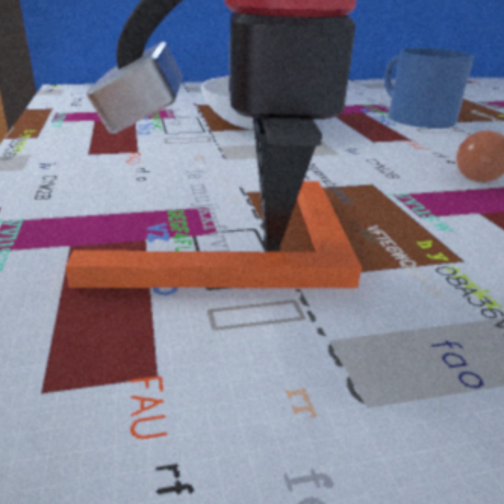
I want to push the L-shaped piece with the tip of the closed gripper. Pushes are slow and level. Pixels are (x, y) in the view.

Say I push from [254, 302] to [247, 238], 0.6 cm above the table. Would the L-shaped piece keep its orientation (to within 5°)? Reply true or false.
false
